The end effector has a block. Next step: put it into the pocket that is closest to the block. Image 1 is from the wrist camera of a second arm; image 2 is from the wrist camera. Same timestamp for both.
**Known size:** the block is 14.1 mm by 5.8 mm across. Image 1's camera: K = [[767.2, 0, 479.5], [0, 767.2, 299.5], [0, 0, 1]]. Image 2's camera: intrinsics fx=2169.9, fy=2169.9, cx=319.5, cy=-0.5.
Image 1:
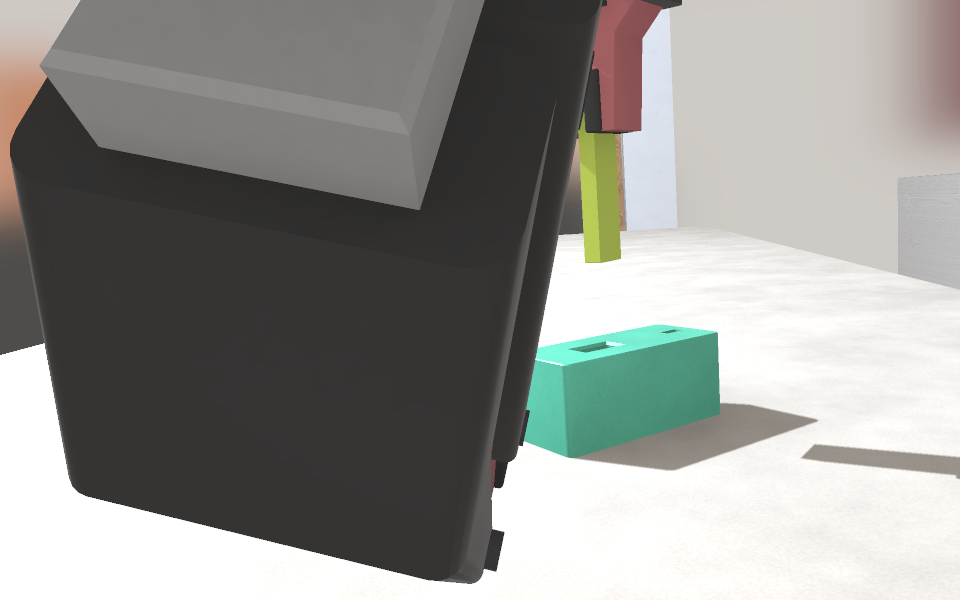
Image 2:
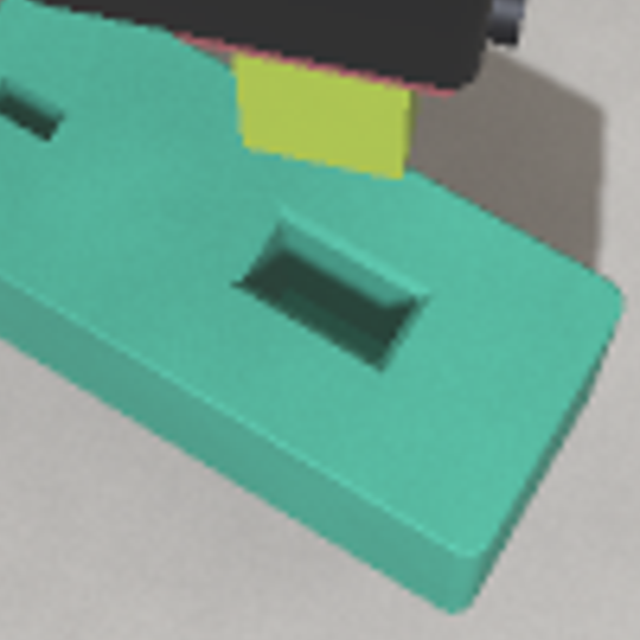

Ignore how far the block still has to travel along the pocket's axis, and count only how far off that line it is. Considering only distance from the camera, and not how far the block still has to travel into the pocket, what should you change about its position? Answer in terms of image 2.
Move it closer to the camera
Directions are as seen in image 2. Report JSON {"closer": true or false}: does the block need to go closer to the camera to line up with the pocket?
{"closer": true}
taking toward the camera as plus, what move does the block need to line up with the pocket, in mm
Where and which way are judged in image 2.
+4.0 mm
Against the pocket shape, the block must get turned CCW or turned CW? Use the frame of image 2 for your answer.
CW
